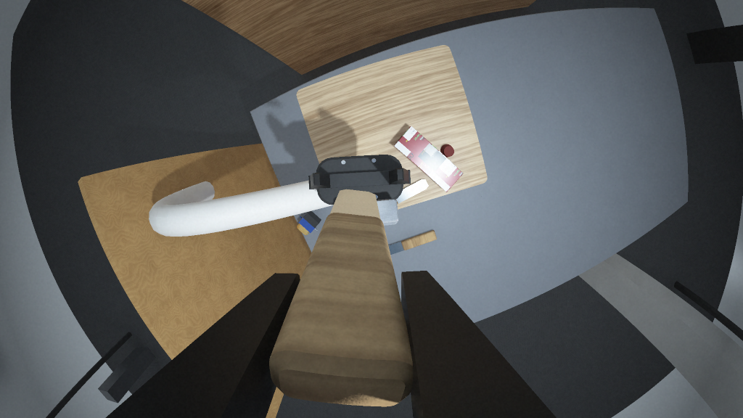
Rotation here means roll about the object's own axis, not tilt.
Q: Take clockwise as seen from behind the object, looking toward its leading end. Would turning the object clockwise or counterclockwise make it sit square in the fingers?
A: Counterclockwise
